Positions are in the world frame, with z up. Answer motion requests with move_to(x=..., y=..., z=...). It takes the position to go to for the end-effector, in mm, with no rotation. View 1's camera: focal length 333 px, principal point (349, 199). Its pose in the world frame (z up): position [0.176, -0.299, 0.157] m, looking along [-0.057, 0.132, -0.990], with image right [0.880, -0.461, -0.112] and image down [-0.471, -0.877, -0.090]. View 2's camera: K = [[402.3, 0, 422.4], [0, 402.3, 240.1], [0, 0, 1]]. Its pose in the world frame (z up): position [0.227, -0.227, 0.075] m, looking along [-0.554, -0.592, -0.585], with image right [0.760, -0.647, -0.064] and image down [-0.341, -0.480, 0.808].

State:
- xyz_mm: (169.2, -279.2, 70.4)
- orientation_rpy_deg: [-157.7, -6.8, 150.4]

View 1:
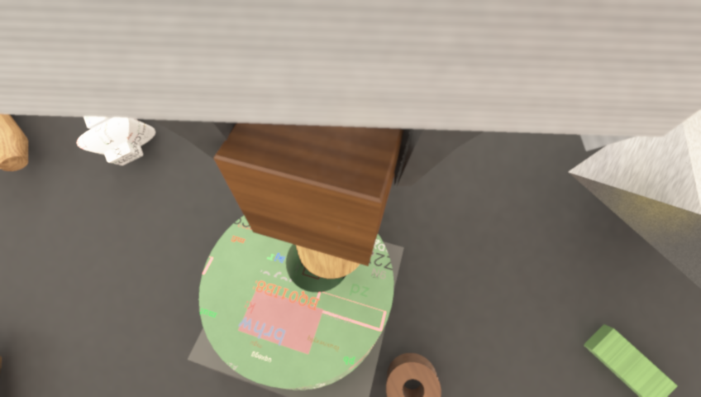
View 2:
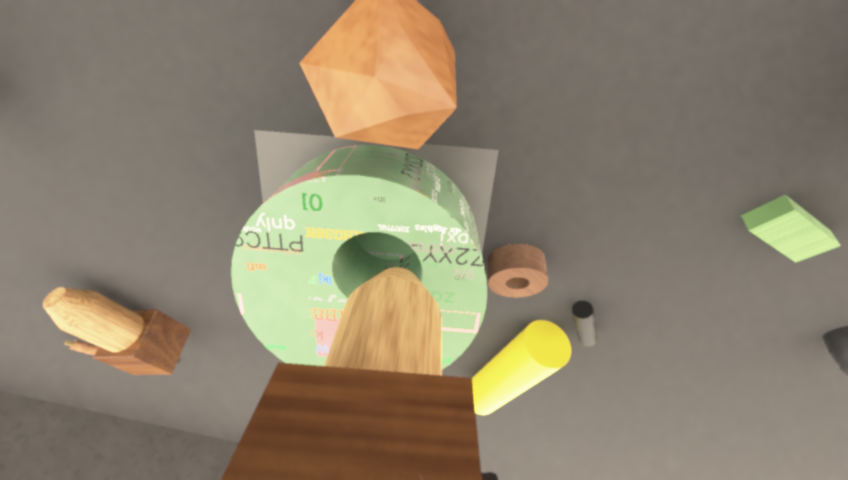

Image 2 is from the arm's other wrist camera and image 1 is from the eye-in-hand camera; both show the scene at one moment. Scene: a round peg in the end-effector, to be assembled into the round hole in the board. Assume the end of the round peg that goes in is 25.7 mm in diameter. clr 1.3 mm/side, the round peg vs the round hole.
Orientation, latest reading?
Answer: [-157.7, -6.8, 150.4]
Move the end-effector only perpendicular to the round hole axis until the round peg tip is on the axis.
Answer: move_to(x=164.1, y=-274.3, z=70.4)
